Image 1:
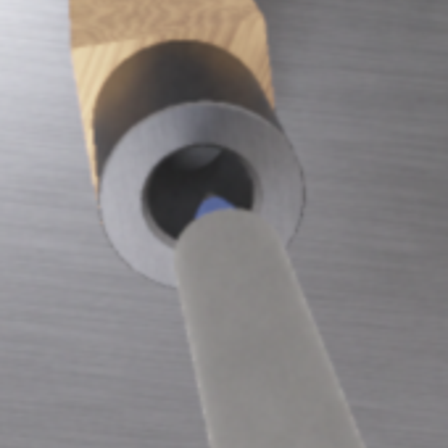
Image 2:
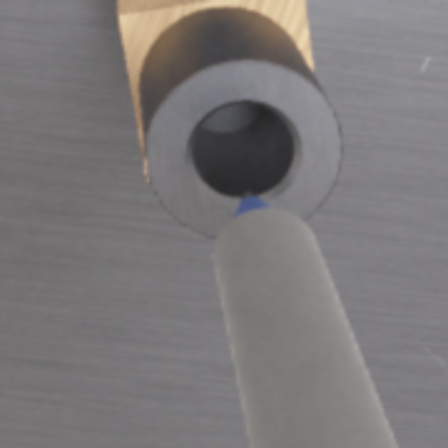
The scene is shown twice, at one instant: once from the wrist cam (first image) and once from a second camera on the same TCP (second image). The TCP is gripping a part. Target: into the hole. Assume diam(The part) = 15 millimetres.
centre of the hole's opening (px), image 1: (201, 199)
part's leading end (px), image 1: (210, 197)
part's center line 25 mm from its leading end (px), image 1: (236, 284)
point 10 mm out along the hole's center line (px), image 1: (210, 230)
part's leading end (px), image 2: (247, 196)
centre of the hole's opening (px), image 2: (244, 154)
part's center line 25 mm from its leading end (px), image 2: (272, 279)
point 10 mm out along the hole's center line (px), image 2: (252, 181)
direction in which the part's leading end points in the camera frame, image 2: [0.00, -0.27, 0.96]
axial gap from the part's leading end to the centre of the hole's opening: 7.2 mm
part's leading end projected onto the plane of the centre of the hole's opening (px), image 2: (242, 176)
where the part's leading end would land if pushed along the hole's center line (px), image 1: (203, 176)

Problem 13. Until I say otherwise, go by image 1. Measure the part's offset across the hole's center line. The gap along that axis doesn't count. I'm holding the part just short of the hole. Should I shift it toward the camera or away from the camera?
I should shift it away from the camera.
